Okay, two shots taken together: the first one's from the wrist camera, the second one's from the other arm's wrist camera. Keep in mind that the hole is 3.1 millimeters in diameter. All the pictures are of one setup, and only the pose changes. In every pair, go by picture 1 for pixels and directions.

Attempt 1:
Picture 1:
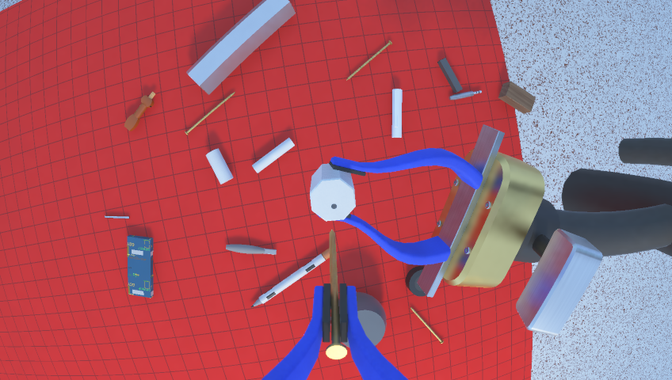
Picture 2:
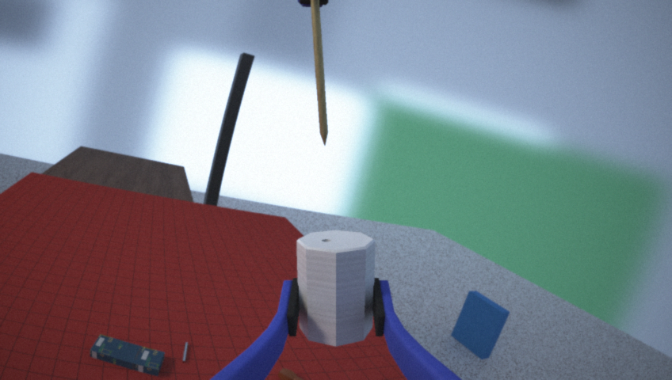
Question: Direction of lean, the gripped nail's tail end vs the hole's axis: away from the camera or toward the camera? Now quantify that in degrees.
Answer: 4 degrees away
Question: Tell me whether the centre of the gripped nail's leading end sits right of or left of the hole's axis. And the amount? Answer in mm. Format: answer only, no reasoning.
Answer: 1.6 mm left
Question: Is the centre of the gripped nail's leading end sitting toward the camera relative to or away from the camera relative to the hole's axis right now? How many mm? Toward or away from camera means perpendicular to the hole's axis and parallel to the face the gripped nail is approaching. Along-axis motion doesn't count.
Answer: 0.2 mm toward
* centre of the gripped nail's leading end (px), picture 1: [332, 229]
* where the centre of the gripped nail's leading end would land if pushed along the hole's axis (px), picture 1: [331, 206]
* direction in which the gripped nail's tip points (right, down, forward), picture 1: [-0.03, -0.39, 0.92]

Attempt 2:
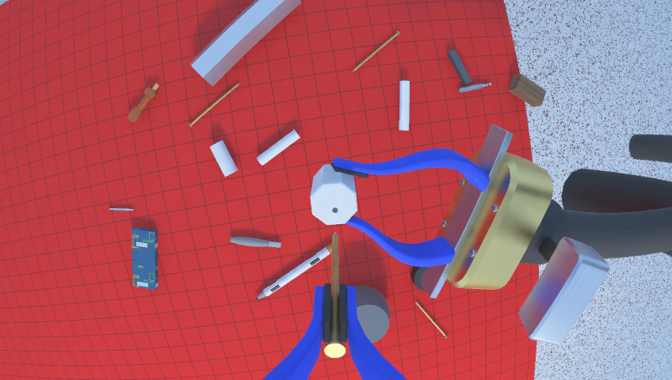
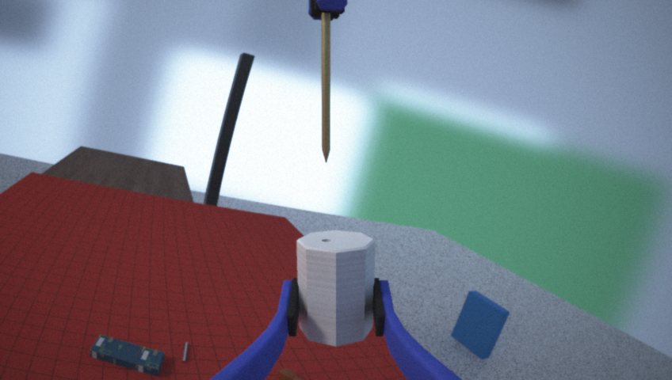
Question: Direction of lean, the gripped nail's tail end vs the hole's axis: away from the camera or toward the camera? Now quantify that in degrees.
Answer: 0 degrees
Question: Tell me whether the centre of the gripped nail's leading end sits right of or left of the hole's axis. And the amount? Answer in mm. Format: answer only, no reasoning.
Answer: 0.1 mm right
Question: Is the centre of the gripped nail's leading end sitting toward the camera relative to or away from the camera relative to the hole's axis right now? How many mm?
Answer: 0.0 mm
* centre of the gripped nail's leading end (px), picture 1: [335, 232]
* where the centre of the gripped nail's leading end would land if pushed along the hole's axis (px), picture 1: [335, 210]
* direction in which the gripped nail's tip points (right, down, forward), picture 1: [0.00, -0.36, 0.93]

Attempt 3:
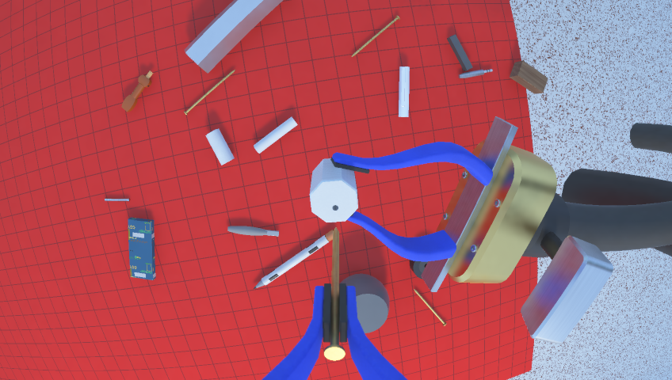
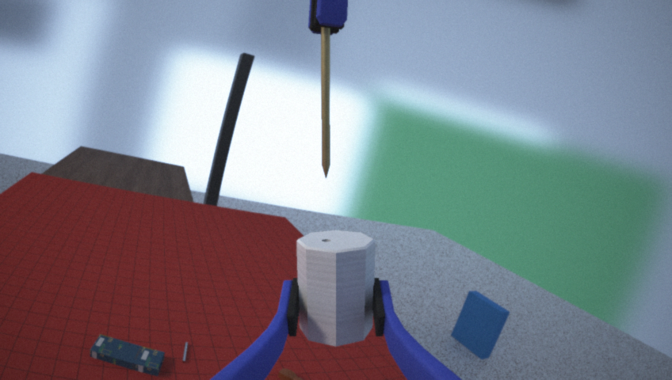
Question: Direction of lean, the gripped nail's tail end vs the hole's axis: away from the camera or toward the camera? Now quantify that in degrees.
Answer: 0 degrees
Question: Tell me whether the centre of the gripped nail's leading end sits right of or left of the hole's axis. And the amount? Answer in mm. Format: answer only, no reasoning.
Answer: 0.1 mm right
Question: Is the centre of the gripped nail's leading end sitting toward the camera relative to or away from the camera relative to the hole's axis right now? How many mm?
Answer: 0.1 mm away
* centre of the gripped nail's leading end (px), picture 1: [335, 227]
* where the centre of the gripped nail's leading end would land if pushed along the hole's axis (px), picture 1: [335, 208]
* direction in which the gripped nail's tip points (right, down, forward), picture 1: [0.01, -0.41, 0.91]

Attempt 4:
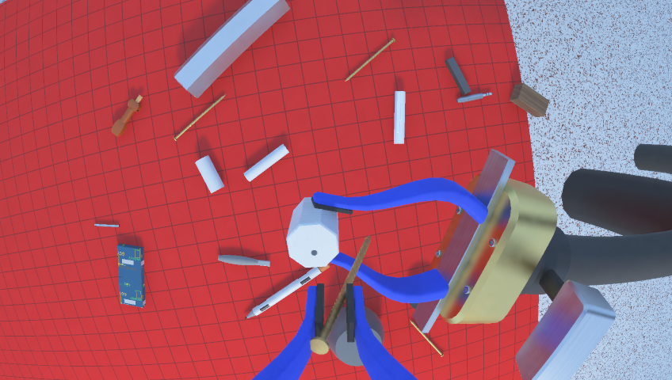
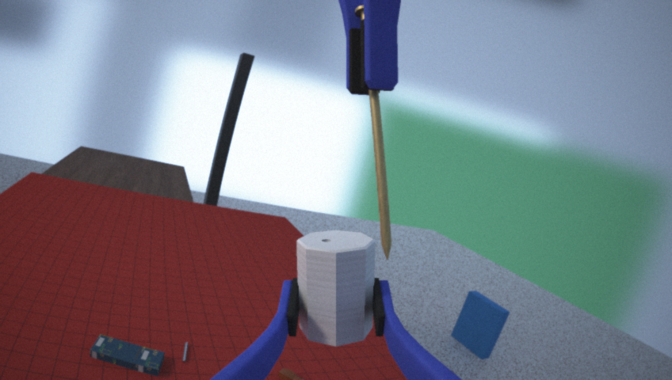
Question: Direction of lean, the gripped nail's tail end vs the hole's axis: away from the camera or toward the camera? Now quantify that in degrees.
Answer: 2 degrees toward
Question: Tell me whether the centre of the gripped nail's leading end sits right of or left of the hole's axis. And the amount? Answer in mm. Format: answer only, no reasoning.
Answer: 26.0 mm right
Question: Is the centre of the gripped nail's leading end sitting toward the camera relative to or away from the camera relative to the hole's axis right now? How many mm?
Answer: 8.7 mm toward
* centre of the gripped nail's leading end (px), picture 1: [369, 235]
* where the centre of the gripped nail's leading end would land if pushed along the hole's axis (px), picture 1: [369, 235]
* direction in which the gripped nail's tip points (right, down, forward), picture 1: [0.27, -0.33, 0.90]

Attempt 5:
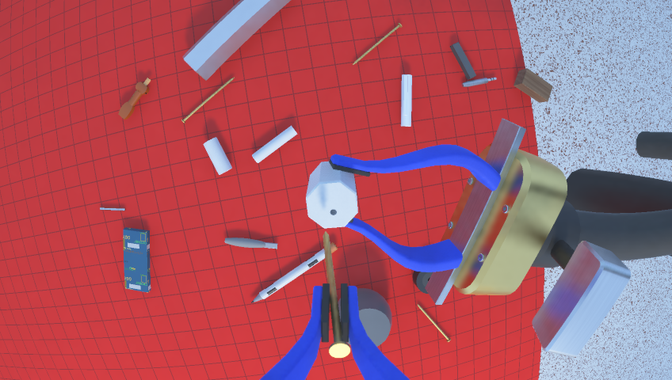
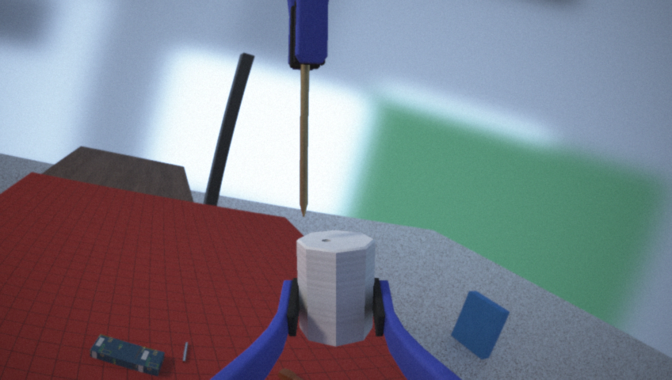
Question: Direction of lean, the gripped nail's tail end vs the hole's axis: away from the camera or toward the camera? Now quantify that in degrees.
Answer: 0 degrees
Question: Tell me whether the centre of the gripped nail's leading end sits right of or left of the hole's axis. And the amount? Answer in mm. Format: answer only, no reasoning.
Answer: 3.4 mm left
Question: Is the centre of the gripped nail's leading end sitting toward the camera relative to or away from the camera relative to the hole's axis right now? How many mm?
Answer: 6.6 mm away
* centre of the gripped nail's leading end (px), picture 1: [325, 231]
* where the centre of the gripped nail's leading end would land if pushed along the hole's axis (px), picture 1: [325, 224]
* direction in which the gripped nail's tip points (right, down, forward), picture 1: [-0.08, -0.37, 0.93]

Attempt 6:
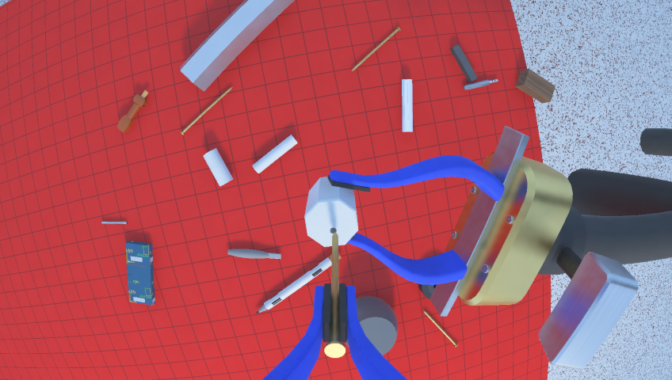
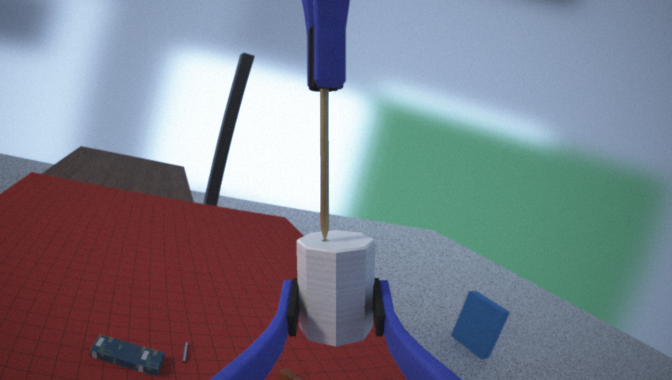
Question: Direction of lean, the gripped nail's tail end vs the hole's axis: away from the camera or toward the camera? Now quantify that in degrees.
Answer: 0 degrees
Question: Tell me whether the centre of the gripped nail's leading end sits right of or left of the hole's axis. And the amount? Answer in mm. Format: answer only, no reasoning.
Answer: 0.9 mm right
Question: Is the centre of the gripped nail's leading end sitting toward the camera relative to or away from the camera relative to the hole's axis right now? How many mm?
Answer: 0.7 mm away
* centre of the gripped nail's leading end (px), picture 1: [335, 232]
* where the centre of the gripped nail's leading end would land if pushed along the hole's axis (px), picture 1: [335, 232]
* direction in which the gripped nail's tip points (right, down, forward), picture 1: [0.00, -0.36, 0.93]
